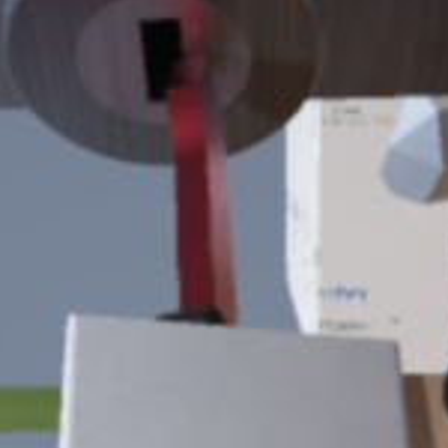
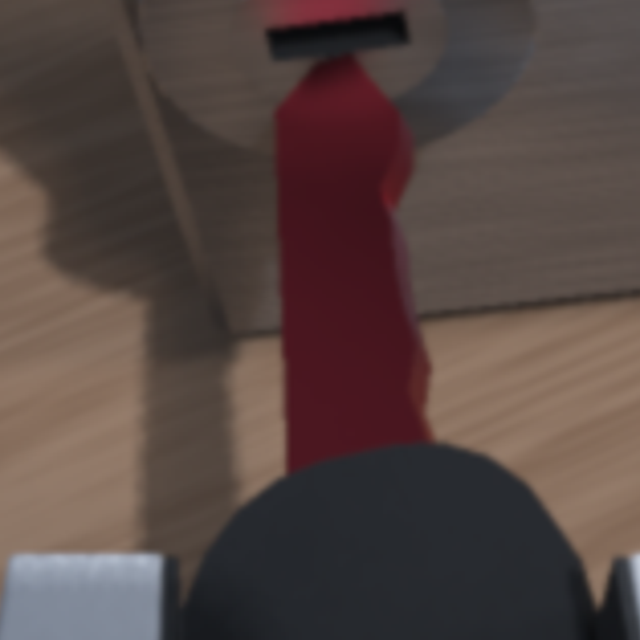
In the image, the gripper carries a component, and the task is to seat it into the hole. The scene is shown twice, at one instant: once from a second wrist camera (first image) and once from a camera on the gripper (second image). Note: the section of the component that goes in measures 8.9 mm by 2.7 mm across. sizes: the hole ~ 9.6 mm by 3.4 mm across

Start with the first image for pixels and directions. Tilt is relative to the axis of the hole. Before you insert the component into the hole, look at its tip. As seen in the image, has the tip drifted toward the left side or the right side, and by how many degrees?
The left side, 3 degrees

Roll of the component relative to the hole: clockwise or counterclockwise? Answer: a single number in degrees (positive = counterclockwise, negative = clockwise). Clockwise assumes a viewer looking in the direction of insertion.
13

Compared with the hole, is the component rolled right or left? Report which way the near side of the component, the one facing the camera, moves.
Left

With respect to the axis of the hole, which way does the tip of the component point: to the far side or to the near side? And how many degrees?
0 degrees
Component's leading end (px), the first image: (193, 69)
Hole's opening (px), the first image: (163, 62)
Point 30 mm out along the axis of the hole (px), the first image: (157, 368)
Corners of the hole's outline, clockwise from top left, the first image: (138, 18), (180, 17), (186, 102), (147, 103)
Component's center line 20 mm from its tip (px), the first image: (205, 264)
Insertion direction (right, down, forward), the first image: [0.01, -0.91, 0.41]
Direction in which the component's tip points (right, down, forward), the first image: [-0.04, -0.91, 0.41]
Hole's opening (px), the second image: (337, 36)
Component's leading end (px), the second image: (340, 69)
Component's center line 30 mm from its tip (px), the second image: (374, 522)
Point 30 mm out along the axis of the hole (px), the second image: (364, 470)
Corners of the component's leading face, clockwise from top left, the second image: (314, 63), (351, 52), (365, 76), (329, 86)
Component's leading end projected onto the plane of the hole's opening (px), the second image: (339, 61)
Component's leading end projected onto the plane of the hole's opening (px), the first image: (193, 63)
